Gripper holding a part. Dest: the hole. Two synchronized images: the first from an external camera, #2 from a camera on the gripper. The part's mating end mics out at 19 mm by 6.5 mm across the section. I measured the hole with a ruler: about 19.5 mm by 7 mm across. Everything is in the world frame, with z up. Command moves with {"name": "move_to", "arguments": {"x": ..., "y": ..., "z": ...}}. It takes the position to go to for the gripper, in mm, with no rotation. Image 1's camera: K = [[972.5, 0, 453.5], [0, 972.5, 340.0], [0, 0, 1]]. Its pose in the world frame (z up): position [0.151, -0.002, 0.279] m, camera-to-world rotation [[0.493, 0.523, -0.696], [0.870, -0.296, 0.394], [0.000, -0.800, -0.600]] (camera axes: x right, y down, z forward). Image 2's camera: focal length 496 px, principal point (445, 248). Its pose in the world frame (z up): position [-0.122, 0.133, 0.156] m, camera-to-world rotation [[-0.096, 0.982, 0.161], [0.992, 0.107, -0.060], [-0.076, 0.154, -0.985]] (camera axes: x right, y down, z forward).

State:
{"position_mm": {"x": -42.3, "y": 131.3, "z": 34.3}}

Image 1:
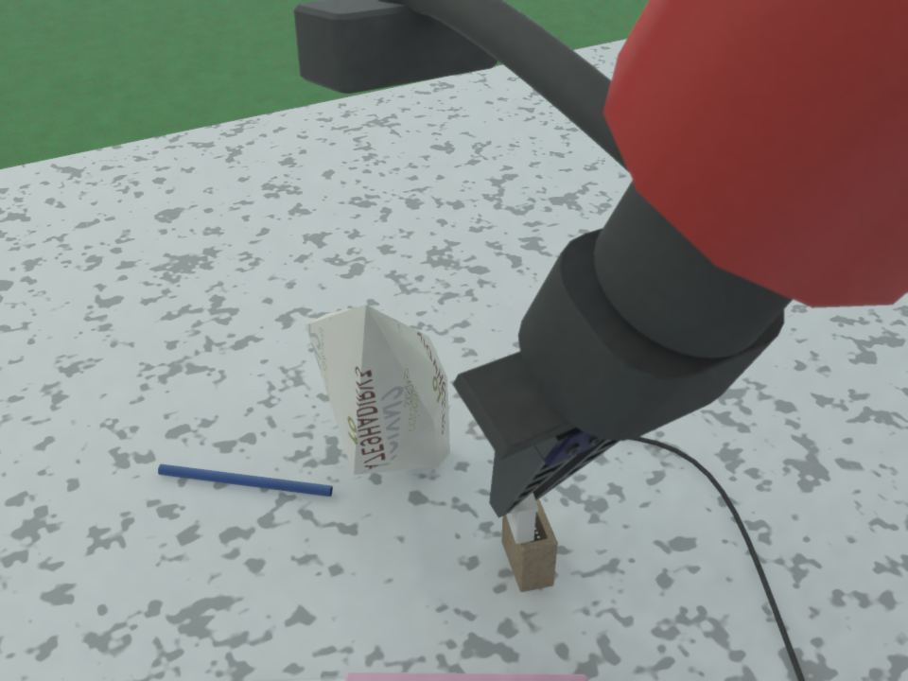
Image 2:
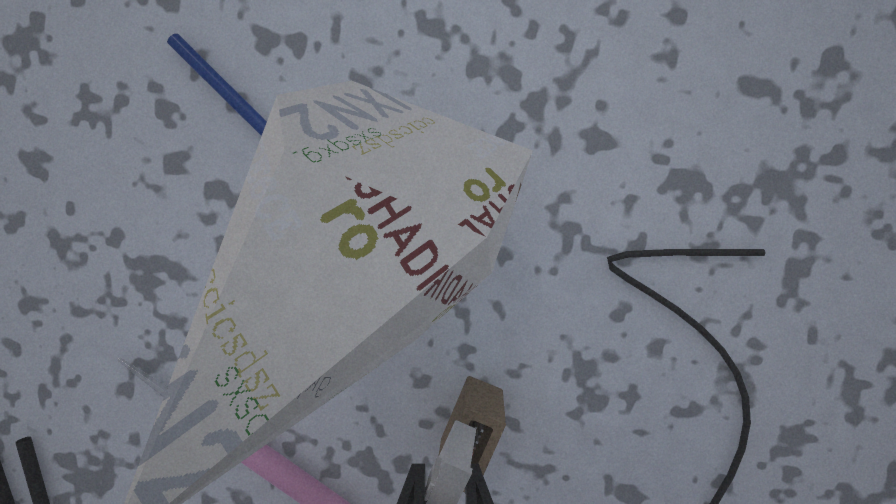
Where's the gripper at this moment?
{"x": -42.3, "y": 131.3, "z": 34.3}
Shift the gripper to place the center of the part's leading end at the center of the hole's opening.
{"name": "move_to", "arguments": {"x": -41.3, "y": 135.9, "z": 33.1}}
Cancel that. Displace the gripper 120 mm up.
{"name": "move_to", "arguments": {"x": -42.3, "y": 131.3, "z": 154.3}}
